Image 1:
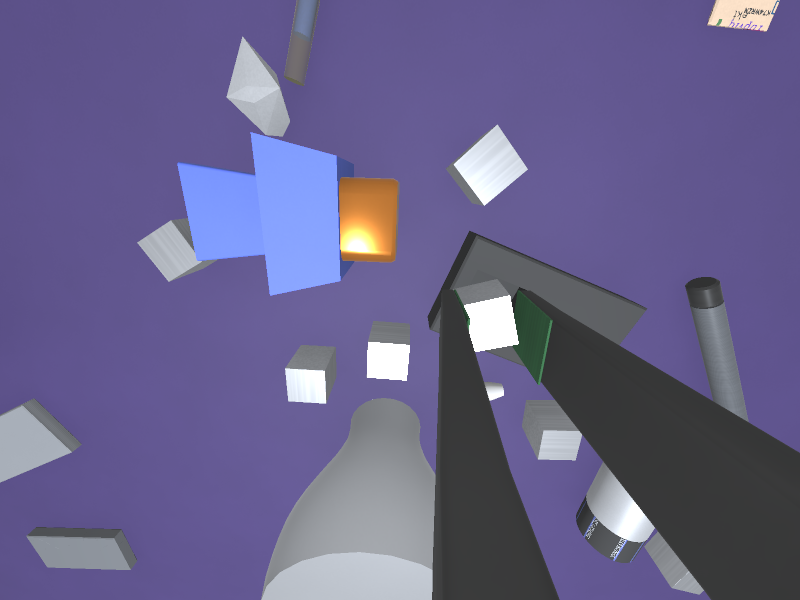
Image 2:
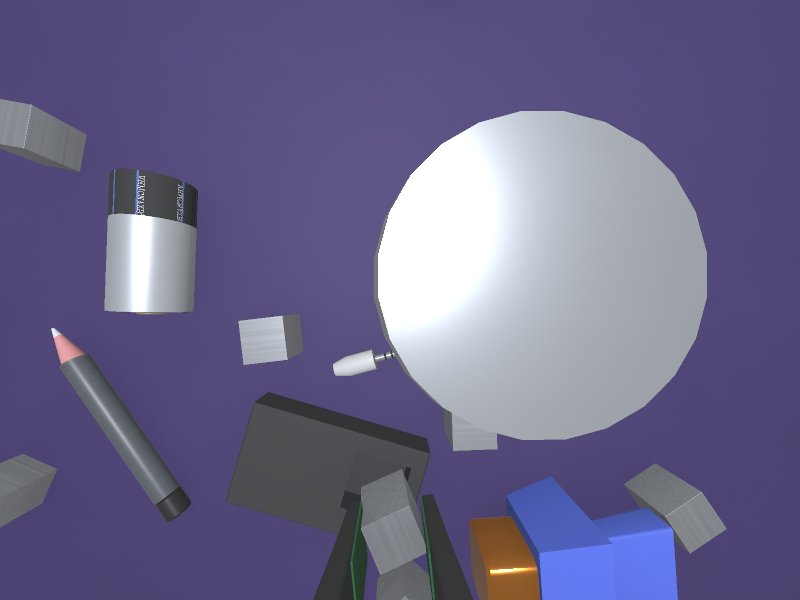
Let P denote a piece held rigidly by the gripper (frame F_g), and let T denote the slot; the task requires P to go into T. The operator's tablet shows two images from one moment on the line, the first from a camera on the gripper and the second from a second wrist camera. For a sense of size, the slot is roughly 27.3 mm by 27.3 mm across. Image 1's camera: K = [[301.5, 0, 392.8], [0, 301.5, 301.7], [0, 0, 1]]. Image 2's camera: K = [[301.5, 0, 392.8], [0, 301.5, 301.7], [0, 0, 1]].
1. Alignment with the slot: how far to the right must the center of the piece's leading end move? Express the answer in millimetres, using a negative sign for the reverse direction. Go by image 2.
-6.8
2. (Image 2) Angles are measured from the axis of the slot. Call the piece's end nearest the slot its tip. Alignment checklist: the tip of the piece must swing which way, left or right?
right
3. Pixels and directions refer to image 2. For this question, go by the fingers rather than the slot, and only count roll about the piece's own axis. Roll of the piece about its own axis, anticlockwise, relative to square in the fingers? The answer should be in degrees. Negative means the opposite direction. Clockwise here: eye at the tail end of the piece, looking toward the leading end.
16
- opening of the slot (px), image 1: (490, 306)
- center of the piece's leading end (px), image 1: (478, 304)
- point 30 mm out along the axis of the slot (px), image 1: (510, 335)
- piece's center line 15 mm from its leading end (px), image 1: (483, 316)
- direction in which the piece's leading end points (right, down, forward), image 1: [0.13, -0.31, 0.94]
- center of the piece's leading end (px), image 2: (389, 497)
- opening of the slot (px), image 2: (375, 487)
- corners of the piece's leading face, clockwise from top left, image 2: (361, 487), (401, 468), (417, 507), (377, 525)
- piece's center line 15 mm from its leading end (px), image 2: (392, 521)
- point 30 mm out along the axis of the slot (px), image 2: (370, 537)
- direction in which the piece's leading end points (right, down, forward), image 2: [-0.09, -0.03, 1.00]
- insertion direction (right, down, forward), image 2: [0.00, 0.00, 1.00]
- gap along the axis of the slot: 4.2 mm
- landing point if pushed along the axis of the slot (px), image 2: (389, 491)
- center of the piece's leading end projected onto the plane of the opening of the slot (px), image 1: (476, 301)
